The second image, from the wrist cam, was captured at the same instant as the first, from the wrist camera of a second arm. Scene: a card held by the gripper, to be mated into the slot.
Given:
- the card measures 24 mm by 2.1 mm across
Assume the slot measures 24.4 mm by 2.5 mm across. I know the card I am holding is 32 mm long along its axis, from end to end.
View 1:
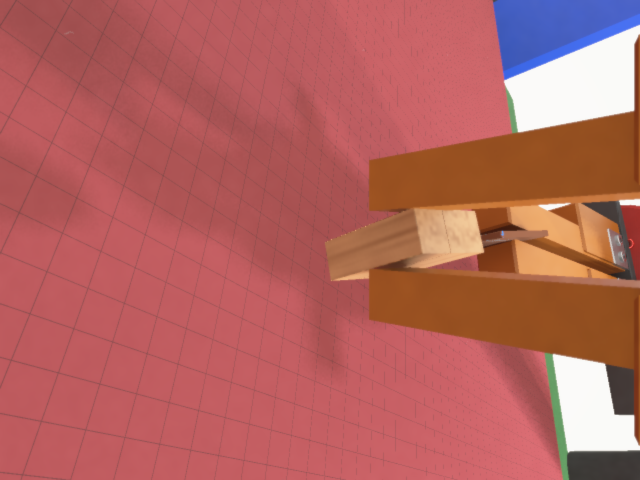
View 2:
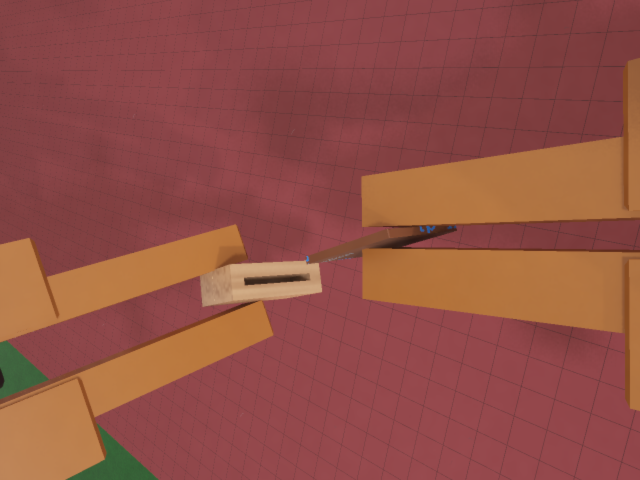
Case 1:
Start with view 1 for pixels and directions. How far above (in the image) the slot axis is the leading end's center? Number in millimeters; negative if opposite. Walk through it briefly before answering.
Leading end at [467, 241], slot at [429, 246]
Gap along the axis ≈ 26.3 mm
Pushed straight in, it lands at [414, 241]
Its miss has a component of 5.7 px toward the top of the picture
Scale that way ≈ 3.49 px/mm
Offset = 5.7 / 3.49 = 1.6 mm
Answer: 1.6
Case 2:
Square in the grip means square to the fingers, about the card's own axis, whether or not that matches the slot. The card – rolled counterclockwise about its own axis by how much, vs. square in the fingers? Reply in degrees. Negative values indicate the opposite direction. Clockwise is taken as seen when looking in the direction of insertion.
4
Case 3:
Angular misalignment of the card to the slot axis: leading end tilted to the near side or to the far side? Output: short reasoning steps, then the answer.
Leading end at [467, 241]
20 mm back along its center line: [499, 240]
If it were straight, that would be at [500, 241]
The difference has a component of 1.4 px to the far side
At about 2.61 px/mm, that's 1.4 / 2.61 = 0.5 mm
Its tail end leans asin(0.5 / 20) = 1° that way, so its leading end points to the near side
Answer: Near side
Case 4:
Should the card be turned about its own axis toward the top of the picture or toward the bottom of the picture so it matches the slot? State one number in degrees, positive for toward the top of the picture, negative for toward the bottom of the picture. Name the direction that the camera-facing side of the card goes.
4
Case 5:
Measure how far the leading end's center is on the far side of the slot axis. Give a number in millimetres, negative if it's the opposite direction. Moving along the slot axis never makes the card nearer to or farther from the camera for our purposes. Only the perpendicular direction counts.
5.5
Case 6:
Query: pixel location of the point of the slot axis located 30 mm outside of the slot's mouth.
[488, 246]
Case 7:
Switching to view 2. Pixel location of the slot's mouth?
[278, 278]
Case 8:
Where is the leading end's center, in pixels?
[339, 256]
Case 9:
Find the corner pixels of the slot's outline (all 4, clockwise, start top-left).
[243, 277], [309, 273], [310, 280], [244, 285]
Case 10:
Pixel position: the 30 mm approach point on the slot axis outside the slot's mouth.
[334, 265]
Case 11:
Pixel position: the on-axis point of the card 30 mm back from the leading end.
[418, 231]
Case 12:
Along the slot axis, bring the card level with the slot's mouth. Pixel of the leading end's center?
[290, 269]
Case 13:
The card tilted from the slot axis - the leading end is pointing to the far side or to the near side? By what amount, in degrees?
Near side, 1°
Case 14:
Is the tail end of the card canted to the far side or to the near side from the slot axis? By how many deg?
Far side, 1°
